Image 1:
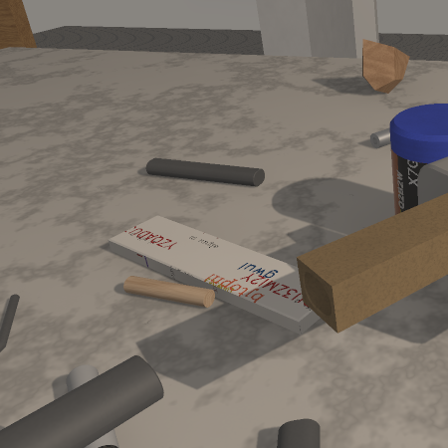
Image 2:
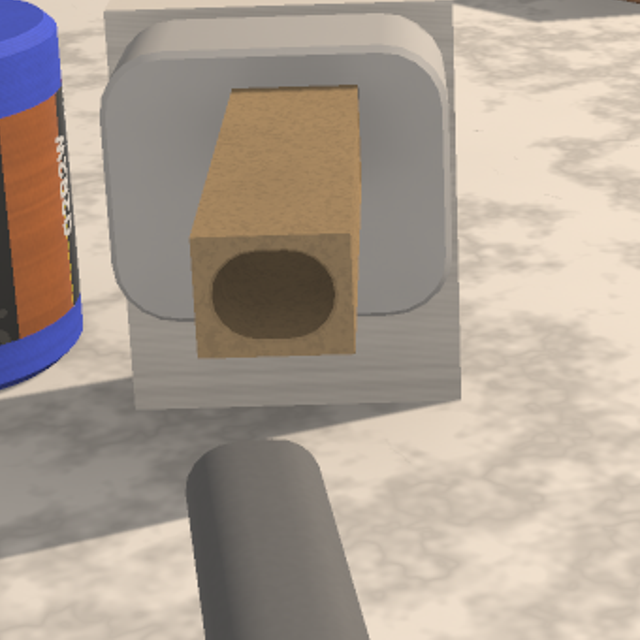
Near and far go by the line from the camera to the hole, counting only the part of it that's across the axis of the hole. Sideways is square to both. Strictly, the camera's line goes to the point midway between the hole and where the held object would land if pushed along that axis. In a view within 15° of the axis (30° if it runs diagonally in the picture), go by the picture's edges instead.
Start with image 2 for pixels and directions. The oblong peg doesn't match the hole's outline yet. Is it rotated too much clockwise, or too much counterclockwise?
It's rotated too much clockwise.

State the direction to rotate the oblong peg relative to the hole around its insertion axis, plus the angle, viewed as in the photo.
counterclockwise, 2°

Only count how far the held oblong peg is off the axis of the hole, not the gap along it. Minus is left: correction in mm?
-1 mm

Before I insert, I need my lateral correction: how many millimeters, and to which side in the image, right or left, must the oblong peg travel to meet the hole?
1 mm, left

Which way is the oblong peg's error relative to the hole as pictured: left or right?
Right

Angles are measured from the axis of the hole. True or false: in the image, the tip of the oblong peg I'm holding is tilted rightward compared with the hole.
False

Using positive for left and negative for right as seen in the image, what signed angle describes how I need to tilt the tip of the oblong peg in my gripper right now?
-10°

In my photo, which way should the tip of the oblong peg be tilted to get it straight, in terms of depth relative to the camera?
Toward the camera

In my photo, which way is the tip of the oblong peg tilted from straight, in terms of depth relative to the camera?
Away from the camera

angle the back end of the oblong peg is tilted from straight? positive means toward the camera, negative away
+3°
